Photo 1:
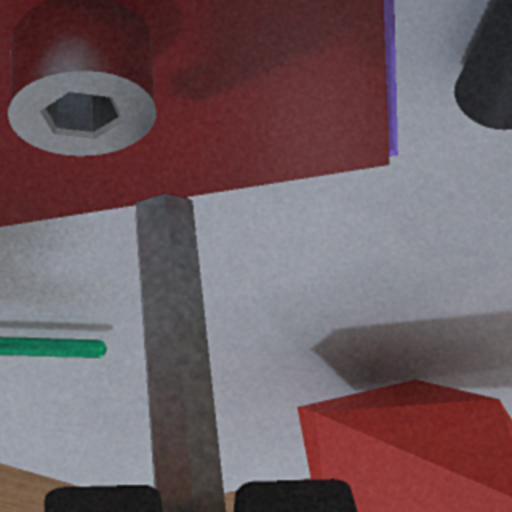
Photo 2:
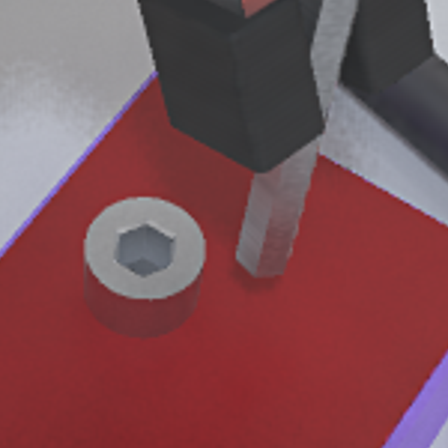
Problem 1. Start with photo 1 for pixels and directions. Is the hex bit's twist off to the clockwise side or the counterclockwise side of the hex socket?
clockwise

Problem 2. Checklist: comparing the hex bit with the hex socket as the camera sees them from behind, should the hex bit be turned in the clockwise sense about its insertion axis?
No

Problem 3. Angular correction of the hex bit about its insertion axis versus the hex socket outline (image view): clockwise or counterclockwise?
counterclockwise

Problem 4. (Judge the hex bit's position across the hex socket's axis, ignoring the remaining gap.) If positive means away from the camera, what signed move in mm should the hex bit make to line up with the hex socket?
-12.7 mm

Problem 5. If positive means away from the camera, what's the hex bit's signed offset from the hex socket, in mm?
+12.7 mm

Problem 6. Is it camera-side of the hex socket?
No.

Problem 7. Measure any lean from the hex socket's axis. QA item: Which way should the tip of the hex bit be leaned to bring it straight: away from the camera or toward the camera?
The tip should be leaned 2° away from the camera.

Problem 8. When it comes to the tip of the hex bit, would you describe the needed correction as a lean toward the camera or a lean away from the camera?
Away

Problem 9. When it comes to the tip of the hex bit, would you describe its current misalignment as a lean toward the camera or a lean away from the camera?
Toward

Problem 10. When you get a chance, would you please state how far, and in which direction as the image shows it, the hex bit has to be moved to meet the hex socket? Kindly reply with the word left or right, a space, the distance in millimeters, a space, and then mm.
left 8.5 mm
